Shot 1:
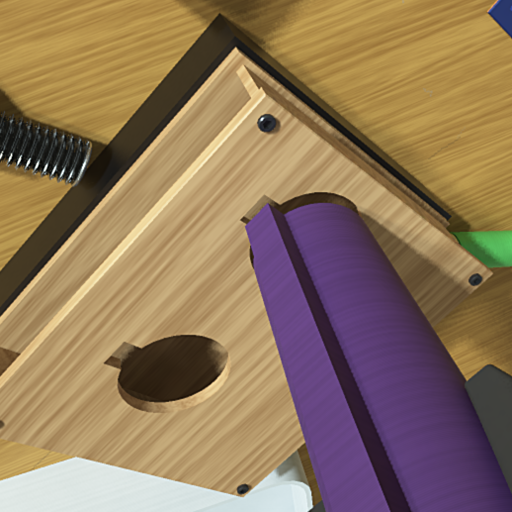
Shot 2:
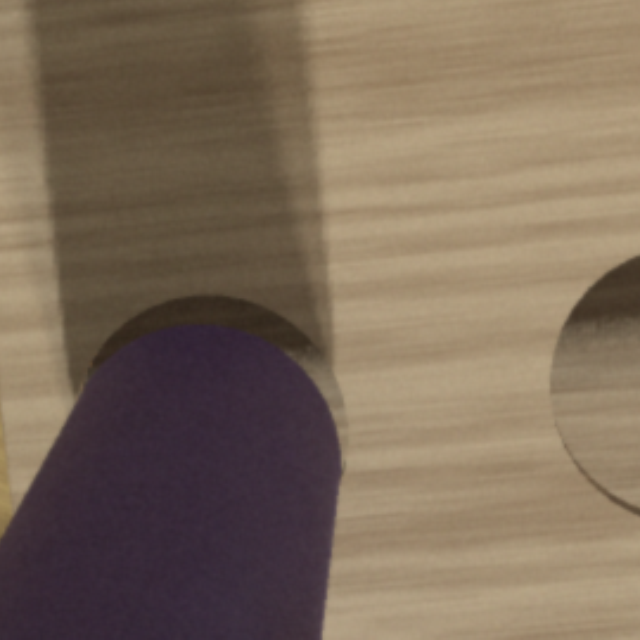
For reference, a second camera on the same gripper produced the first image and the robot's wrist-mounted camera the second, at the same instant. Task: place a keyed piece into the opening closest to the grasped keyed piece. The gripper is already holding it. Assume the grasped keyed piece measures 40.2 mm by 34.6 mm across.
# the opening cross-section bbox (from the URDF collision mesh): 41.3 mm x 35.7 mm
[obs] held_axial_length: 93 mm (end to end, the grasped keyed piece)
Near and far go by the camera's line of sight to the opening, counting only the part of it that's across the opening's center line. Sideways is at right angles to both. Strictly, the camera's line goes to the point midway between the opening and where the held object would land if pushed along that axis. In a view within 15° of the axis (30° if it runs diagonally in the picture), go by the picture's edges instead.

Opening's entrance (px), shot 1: (308, 242)
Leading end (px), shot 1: (312, 252)
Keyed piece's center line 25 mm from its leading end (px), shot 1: (340, 313)
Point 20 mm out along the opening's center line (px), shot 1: (332, 290)
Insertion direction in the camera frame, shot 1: [-0.28, -0.50, 0.82]
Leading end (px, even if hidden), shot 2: (203, 455)
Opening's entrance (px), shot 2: (209, 433)
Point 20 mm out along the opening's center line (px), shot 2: (189, 480)
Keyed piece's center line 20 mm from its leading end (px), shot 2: (182, 520)
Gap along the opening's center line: 5.6 mm
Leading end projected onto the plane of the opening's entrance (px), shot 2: (209, 443)
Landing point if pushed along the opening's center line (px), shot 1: (306, 240)
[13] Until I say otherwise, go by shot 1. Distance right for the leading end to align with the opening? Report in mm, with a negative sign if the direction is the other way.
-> 0.3
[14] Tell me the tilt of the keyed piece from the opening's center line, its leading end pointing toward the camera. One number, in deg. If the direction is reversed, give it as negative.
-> -5
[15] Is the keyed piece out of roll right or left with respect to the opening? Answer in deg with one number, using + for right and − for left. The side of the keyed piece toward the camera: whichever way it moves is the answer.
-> 1
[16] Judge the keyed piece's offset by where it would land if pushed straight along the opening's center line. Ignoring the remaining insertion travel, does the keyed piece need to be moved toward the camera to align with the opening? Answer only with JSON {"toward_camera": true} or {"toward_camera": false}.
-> {"toward_camera": false}
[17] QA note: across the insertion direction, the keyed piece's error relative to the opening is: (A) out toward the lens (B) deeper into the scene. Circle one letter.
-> A
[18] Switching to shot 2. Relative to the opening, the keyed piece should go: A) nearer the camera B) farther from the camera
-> A
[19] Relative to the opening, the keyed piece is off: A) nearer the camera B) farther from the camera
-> B
